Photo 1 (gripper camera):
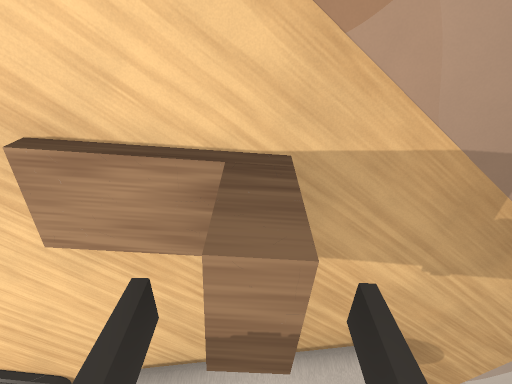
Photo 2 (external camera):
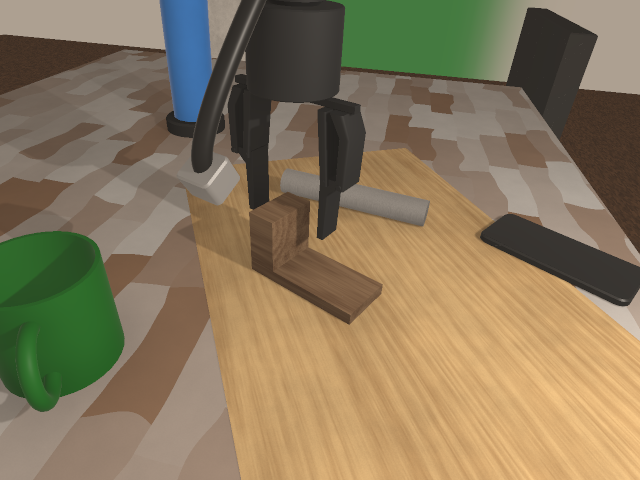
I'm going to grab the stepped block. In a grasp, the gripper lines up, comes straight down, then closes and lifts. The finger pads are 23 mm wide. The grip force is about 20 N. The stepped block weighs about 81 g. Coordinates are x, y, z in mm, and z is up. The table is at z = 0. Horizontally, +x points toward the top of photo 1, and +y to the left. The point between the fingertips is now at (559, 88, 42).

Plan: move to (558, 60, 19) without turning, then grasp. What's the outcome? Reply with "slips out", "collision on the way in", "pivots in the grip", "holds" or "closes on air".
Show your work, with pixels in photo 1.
Open fingertips: (234, 256) and (398, 260)
Their height above the table: 19 mm
Way in: a finger hits the stepped block at (222, 335).
Answer: collision on the way in

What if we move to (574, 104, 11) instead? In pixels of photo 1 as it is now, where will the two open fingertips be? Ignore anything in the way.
(134, 215) and (301, 219)

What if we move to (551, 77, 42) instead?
(187, 311) and (378, 316)
